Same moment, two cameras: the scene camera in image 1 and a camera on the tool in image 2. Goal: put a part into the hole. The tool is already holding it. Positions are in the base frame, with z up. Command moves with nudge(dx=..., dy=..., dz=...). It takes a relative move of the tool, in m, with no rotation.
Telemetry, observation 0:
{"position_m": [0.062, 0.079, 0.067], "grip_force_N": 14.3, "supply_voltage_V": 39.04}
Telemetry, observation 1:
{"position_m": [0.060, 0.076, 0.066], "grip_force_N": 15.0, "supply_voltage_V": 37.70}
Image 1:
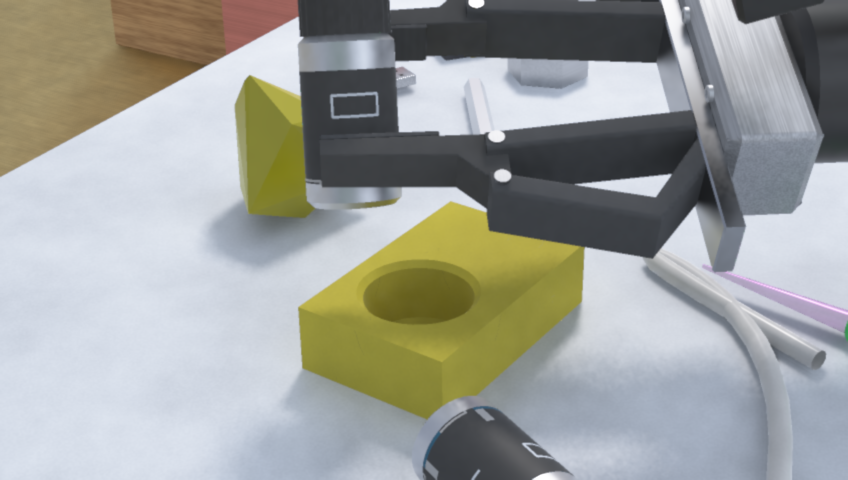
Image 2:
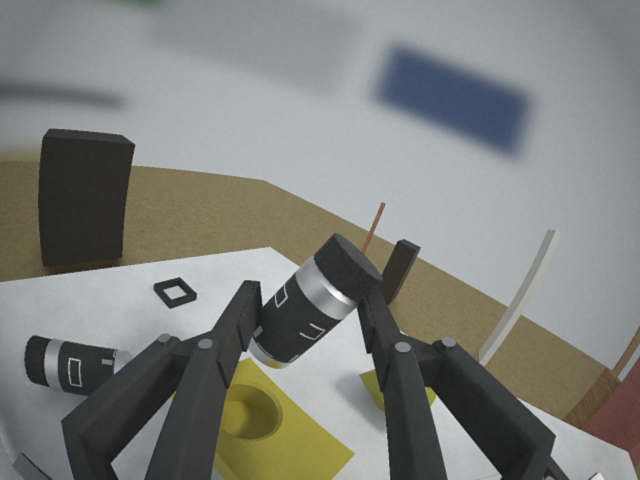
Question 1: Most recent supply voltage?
37.70 V
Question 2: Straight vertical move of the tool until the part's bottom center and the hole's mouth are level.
nudge(dx=0.000, dy=0.000, dz=-0.031)
